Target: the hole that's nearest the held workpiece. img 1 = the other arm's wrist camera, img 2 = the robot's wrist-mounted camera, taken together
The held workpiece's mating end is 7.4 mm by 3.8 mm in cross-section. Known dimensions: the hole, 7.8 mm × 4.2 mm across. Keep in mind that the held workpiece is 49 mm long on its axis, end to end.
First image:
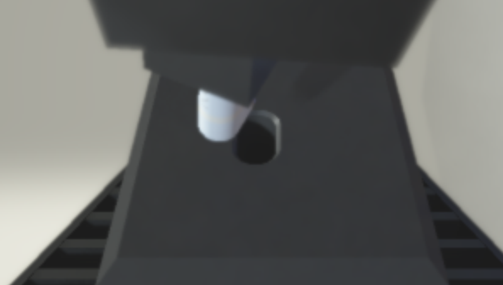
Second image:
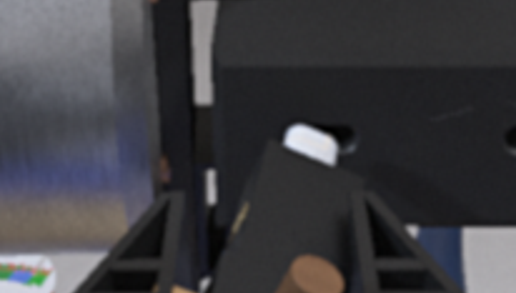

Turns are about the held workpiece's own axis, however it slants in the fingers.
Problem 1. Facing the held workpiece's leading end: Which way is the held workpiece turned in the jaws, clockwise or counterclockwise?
Counterclockwise
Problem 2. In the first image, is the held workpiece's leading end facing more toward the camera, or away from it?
Away
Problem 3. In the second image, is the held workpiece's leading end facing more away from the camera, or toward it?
Away
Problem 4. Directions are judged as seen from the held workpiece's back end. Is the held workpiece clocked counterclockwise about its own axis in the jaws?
No
